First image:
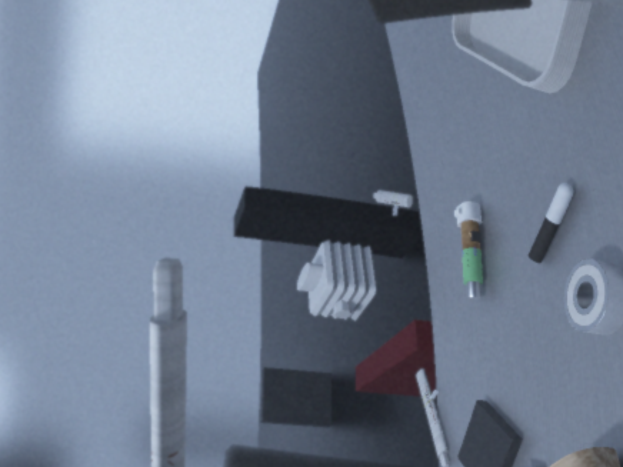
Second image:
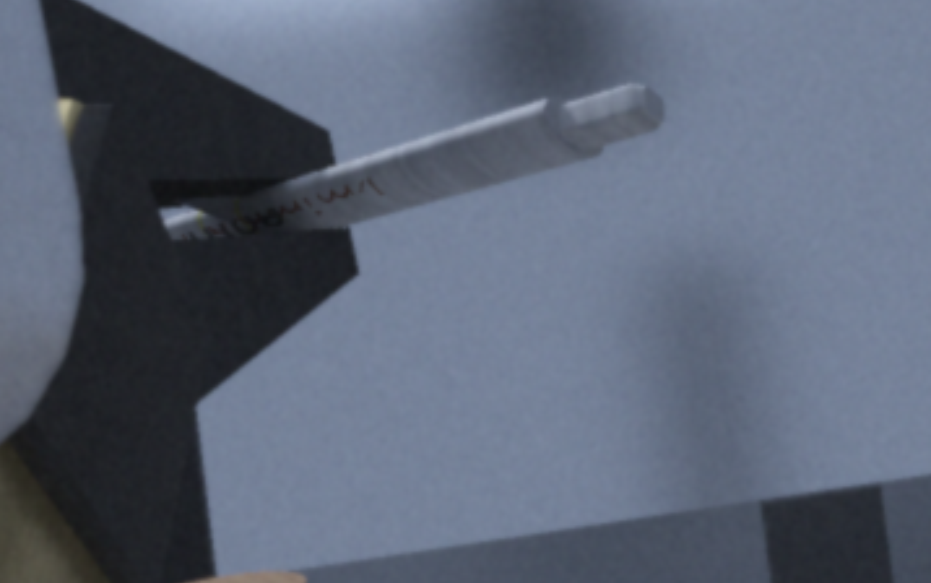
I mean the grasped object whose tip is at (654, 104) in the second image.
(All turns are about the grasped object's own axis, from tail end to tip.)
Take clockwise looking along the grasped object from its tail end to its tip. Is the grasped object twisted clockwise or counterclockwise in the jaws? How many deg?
Counterclockwise, 20 deg

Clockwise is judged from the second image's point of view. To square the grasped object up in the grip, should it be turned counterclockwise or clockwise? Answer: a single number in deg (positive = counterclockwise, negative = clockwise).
20

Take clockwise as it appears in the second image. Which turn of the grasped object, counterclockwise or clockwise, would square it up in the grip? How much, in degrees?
Counterclockwise, 20 deg

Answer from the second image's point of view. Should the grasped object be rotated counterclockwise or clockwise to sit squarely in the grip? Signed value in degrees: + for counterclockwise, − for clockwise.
20
